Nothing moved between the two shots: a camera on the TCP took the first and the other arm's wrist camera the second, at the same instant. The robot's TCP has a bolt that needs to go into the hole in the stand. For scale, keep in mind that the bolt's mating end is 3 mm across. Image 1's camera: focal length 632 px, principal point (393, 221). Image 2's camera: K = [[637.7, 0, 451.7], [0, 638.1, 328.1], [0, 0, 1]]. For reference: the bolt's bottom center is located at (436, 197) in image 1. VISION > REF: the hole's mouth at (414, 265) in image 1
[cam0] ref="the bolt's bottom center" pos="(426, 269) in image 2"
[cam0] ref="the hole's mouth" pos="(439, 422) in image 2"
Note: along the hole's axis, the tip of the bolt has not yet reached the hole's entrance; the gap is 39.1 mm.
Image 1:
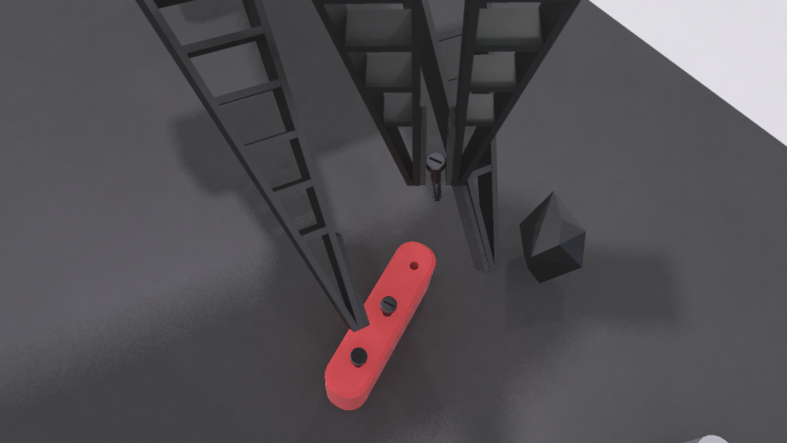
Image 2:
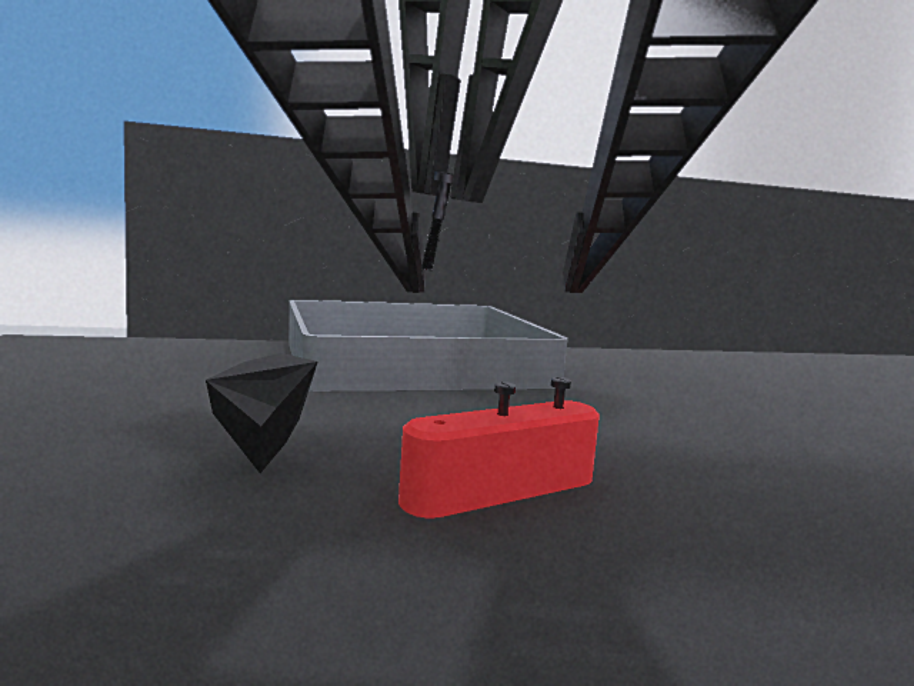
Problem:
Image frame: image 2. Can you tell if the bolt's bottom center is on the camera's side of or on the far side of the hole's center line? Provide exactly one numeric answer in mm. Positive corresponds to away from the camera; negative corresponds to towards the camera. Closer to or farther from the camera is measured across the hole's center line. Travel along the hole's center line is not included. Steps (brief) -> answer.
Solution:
Image 2: bottom at (426, 269), hole at (439, 422)
Image 1: bottom at (436, 197), hole at (414, 265)
Let g be the gap along the axis, d the offset away from image 2's camera, and s the offset to the right in image 2
s ≈ -5.8 mm
In image 2 it looks 36.0 mm out along the axis: 0.95 g + 0.31 d + 0.01 s = 36.0
In image 1 it looks 22.0 mm out along the axis: 0.41 g - 0.66 d - 0.63 s = 22.0
Solving: g = 39.1 mm, d = -3.5 mm
Answer: -3.5

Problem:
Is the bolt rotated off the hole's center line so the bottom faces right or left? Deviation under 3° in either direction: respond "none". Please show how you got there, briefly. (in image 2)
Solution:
Bottom at (426, 269)
20 mm back along its center line: (444, 186)
If it were straight, that would be at (432, 184)
The difference has a component of 12.6 px right
At about 4.26 px/mm, that's 12.6 / 4.26 = 3.0 mm
Its rear end leans asin(3.0 / 20) = 9° that way, so its bottom points left
Answer: Left

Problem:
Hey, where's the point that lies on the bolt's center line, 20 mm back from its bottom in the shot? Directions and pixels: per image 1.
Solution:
(435, 165)

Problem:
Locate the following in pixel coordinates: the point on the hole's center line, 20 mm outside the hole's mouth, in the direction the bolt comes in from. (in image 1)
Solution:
(420, 241)

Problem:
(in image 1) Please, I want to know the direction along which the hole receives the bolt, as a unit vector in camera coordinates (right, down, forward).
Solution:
[-0.07, 0.46, 0.89]

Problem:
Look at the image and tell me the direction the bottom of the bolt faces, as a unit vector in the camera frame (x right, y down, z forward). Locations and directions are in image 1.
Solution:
[0.07, 0.41, 0.91]

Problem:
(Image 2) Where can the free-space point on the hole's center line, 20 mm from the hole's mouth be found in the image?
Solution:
(445, 345)

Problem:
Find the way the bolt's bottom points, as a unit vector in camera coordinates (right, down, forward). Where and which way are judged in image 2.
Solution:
[-0.22, 0.96, 0.19]

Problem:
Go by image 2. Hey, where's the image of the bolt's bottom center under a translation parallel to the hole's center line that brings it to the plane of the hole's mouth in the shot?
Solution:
(416, 425)

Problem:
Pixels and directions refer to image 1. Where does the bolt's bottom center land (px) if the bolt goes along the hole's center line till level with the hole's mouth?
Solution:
(422, 250)

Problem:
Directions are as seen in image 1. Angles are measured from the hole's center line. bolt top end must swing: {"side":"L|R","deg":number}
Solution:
{"side":"R","deg":7}
